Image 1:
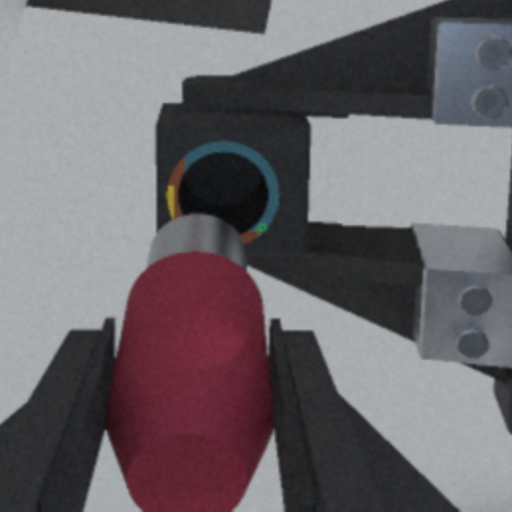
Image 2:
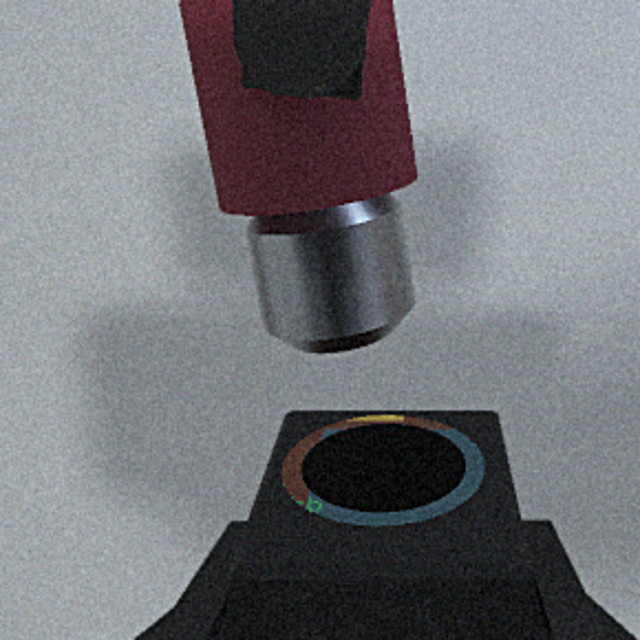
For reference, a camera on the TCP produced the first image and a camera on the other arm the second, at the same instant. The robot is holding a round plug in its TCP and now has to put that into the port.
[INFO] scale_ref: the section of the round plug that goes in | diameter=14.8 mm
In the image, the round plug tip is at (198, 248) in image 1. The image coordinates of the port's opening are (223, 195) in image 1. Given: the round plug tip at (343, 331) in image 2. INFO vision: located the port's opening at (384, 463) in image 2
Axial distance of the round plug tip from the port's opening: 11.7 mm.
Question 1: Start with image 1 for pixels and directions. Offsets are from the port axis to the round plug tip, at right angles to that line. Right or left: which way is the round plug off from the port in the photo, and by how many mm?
Left, 3.9 mm
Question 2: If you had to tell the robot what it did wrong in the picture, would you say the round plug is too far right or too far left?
I'd say it's too far left.
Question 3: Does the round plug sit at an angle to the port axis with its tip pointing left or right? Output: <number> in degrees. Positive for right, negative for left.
0
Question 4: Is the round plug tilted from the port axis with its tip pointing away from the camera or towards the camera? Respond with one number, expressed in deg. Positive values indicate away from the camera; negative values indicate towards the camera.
-8
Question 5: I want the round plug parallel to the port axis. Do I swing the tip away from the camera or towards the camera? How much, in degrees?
8° away
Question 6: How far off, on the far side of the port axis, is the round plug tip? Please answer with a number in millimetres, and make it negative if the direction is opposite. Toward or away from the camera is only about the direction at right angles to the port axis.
4.0
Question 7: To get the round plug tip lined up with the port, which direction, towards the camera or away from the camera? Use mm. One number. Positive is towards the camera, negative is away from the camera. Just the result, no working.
4.0
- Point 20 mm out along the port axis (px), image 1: (224, 250)
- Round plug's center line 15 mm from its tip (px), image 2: (318, 179)
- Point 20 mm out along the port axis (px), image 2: (381, 259)
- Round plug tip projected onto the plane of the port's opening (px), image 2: (346, 442)
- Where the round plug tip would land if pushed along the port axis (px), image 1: (200, 217)
